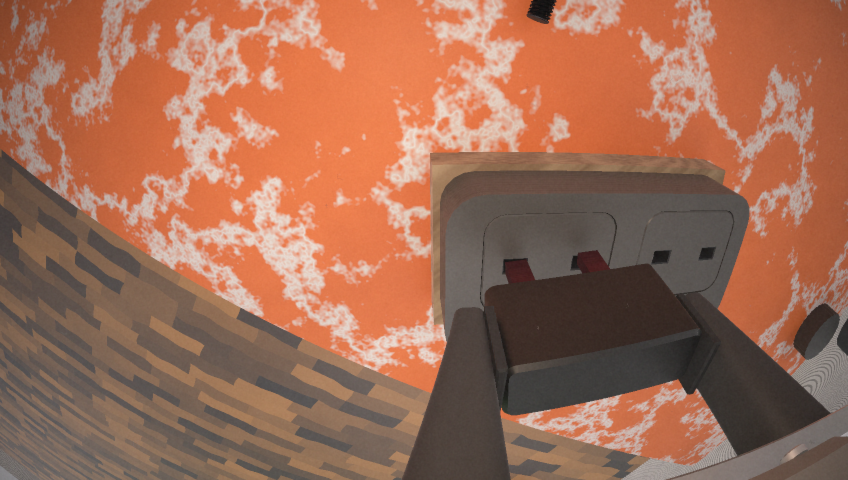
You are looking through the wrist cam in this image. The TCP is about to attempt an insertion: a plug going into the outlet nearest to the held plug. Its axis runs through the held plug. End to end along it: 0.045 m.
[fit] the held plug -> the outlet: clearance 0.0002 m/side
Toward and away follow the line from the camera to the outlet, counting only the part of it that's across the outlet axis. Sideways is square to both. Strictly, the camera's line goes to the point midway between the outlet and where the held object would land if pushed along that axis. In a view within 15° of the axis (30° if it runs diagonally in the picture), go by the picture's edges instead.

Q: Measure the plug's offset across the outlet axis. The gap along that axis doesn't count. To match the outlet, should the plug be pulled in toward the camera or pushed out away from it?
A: Pushed out

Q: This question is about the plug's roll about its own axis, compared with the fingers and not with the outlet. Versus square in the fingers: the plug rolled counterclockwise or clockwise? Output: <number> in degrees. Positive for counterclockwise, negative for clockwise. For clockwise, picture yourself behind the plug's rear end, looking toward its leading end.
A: 5.8

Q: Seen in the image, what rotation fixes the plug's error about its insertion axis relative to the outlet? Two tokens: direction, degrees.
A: clockwise 5.9

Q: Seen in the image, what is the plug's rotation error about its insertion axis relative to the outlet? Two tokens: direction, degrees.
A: anticlockwise 5.9

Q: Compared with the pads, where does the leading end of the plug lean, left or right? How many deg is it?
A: left, 1.2°

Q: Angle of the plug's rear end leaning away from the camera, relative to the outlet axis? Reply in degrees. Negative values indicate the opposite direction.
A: 2.2

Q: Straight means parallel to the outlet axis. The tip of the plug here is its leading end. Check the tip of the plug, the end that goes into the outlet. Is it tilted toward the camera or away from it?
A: Toward the camera

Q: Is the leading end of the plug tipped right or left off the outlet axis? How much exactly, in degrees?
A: right, 2.9°

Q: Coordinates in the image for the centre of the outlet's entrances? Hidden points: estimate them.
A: (549, 264)

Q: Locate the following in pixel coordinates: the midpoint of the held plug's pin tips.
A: (551, 260)

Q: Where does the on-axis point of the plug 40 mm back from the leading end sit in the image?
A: (601, 361)

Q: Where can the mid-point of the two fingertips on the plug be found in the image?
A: (586, 327)

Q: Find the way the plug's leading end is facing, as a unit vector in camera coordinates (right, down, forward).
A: [-0.04, -0.50, 0.87]

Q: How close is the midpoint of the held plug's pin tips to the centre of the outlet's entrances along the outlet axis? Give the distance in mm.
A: 3.1 mm

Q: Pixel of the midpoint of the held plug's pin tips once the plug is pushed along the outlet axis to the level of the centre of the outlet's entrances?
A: (548, 255)

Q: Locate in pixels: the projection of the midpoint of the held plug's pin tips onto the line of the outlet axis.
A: (552, 269)
